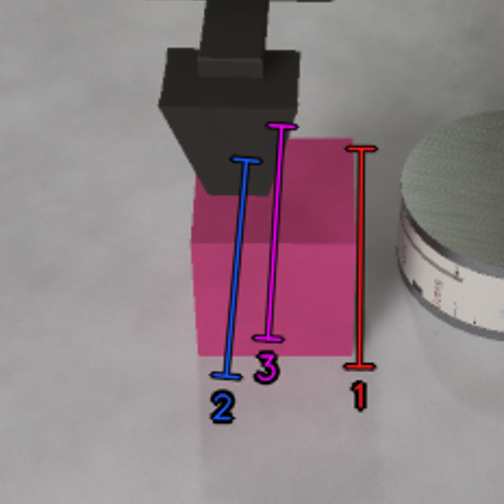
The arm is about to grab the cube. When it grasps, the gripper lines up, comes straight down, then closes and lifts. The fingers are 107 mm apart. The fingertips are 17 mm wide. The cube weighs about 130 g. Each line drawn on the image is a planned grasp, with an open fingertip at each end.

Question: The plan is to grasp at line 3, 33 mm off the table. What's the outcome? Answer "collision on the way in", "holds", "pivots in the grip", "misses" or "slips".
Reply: holds
